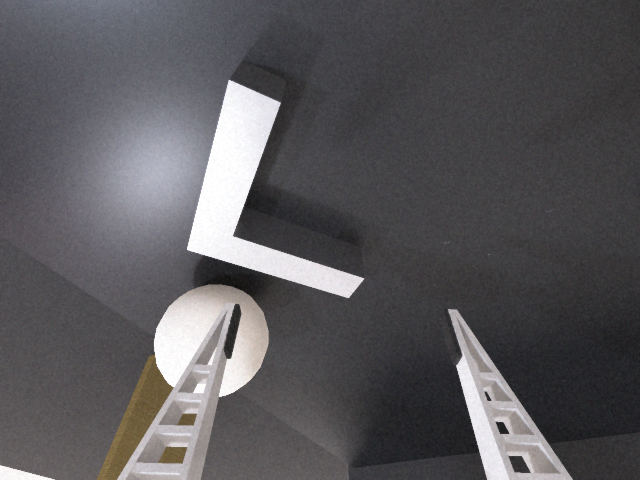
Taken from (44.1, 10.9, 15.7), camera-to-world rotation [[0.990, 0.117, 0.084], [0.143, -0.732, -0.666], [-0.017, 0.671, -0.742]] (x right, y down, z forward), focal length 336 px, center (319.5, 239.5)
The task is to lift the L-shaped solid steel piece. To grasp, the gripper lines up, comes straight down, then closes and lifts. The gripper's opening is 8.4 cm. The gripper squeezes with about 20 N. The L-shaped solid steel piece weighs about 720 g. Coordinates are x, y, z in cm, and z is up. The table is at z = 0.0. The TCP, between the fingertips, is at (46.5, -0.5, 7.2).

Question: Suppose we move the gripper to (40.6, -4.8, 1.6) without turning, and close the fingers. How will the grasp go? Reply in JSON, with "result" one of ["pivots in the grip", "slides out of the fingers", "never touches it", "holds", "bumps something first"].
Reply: {"result": "bumps something first"}

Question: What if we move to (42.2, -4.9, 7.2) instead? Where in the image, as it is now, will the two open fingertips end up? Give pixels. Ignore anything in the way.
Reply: (153, 352) and (323, 357)

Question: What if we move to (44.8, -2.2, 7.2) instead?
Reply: (203, 327) and (391, 332)

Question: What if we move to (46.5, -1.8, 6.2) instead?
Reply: (245, 307) and (425, 312)

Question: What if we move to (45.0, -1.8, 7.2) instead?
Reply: (206, 321) and (396, 327)

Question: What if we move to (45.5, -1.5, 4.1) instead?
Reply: (233, 267) and (399, 272)

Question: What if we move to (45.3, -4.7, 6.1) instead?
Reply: (223, 336) and (383, 341)

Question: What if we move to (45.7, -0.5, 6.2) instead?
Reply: (226, 287) and (417, 293)

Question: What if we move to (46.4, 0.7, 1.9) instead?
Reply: (258, 208) and (423, 213)
